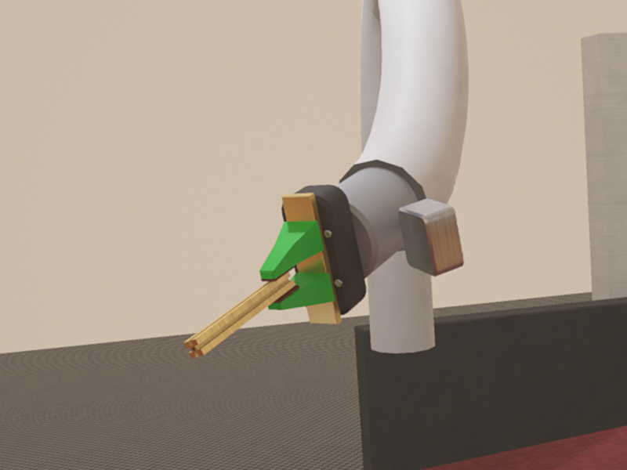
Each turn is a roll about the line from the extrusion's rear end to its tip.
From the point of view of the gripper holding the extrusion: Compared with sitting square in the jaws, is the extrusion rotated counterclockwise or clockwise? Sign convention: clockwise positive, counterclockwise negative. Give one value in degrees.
17
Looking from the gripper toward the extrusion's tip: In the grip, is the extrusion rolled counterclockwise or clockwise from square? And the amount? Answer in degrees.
Clockwise, 17°
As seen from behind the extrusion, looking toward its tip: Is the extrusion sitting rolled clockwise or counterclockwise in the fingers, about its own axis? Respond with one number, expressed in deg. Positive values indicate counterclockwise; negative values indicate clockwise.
-17
